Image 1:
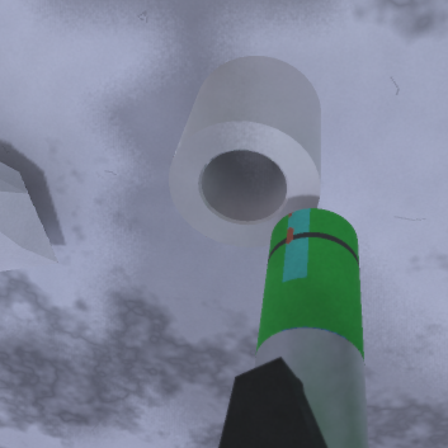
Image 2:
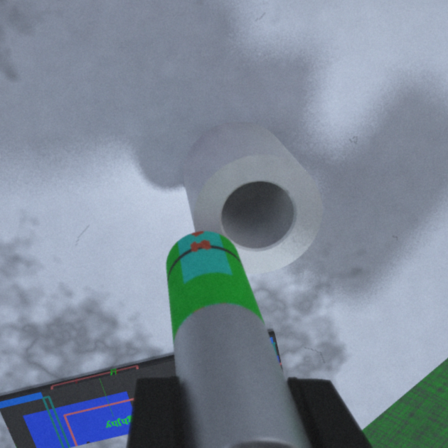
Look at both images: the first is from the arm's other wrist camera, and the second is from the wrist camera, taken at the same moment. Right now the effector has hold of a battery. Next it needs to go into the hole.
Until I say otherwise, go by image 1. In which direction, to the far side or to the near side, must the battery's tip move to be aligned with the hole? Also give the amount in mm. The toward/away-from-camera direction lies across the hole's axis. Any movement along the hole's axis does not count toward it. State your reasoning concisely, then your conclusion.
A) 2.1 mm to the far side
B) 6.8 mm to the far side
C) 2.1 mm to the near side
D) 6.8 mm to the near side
Image 1: tip at (314, 241), hole at (243, 188)
Image 2: tip at (202, 264), hole at (258, 216)
Let g be the gap along the axis, d the offset away from image 1's camera, and s the offset to the right in image 1
s ≈ 16.1 mm
In image 1 it looks 8.3 mm out along the axis: 0.58 g + 0.81 d - 0.09 s = 8.3
In image 2 it looks 4.5 mm out along the axis: 0.45 g - 0.8 d + 0.41 s = 4.5
Solving: g = 7.4 mm, d = 6.8 mm
Final answer: D
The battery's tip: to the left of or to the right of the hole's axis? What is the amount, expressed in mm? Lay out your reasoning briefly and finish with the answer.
Tip at (314, 241), hole at (243, 188)
Gap along the axis ≈ 7.3 mm
Pushed straight in, it lands at (314, 220)
Its miss has a component of 73.8 px right
Scale that way ≈ 4.57 px/mm
Offset = 73.8 / 4.57 = 16.1 mm
Final answer: right, 16.1 mm
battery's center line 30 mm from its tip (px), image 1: (309, 353)
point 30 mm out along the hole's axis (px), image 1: (225, 284)
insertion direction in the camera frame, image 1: [0.12, -0.56, 0.82]
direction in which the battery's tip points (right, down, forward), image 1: [0.13, -0.57, 0.81]
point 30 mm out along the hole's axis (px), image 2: (288, 276)
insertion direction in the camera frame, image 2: [-0.04, -0.33, 0.94]
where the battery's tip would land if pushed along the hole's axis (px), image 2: (199, 250)
